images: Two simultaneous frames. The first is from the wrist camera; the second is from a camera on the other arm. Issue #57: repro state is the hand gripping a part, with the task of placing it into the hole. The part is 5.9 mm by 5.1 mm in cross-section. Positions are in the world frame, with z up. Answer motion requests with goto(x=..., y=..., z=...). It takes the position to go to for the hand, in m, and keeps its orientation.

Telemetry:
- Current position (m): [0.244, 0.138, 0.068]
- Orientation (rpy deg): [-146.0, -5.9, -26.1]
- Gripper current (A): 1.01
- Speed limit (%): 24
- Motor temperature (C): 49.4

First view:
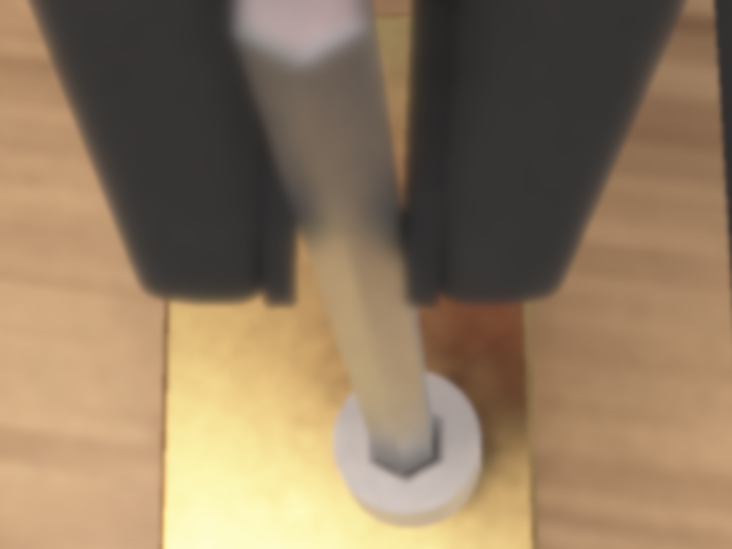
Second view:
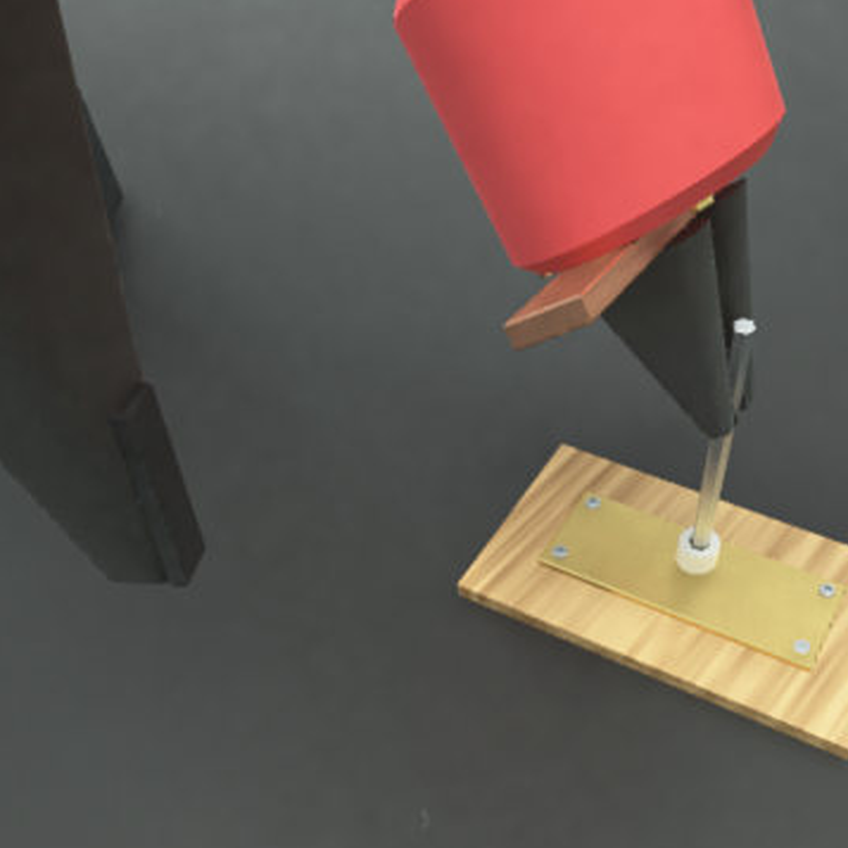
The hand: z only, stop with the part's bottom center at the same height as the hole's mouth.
goto(x=0.244, y=0.138, z=0.068)

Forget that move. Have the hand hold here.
goto(x=0.244, y=0.138, z=0.068)
